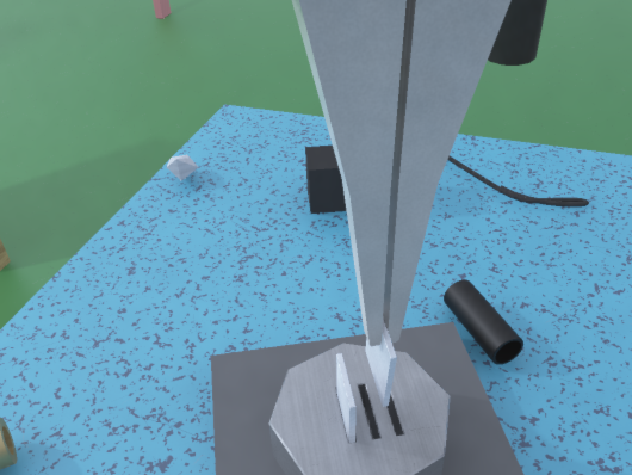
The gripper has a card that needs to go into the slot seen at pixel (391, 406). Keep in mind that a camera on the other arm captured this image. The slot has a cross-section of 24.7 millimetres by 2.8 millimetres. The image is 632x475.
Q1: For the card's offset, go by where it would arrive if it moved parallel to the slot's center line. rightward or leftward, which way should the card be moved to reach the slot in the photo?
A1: rightward
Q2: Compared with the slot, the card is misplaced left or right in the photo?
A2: Left
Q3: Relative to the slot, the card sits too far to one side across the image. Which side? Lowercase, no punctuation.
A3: left
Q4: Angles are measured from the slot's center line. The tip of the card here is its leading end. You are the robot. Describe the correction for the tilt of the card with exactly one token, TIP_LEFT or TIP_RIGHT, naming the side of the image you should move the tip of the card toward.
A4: TIP_RIGHT
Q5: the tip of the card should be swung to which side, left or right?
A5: right
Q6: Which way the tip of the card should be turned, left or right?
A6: It should be turned to the right.
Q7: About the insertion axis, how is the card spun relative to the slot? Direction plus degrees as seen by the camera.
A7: CCW 2.6°
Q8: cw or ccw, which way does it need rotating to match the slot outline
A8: cw
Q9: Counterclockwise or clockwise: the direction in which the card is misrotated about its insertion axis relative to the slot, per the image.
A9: counterclockwise
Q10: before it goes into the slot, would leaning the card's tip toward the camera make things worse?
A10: no
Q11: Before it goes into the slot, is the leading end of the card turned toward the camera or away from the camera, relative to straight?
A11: away
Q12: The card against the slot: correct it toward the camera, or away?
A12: toward the camera
